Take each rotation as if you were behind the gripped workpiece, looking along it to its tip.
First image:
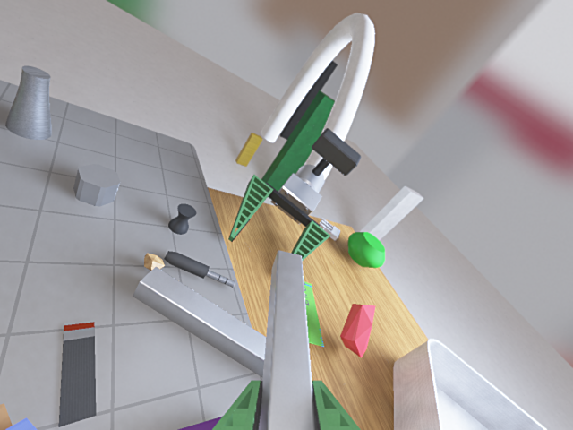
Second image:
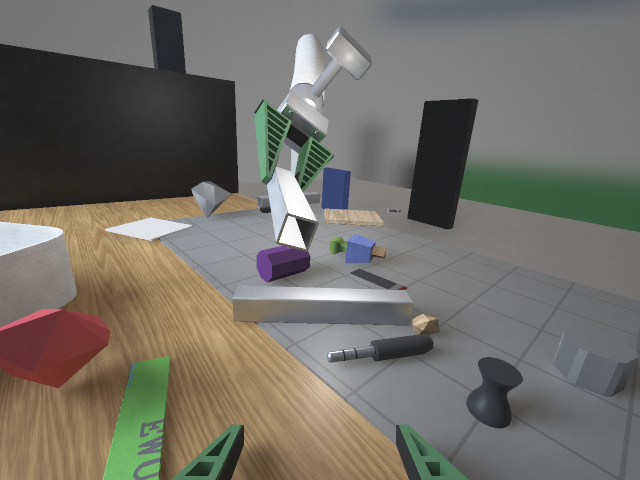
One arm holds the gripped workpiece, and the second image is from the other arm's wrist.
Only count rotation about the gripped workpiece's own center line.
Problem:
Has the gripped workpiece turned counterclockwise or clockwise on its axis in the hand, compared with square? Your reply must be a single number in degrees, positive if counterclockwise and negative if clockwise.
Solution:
-16

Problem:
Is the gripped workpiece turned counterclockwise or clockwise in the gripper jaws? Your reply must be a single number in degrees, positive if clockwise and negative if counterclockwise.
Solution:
+16
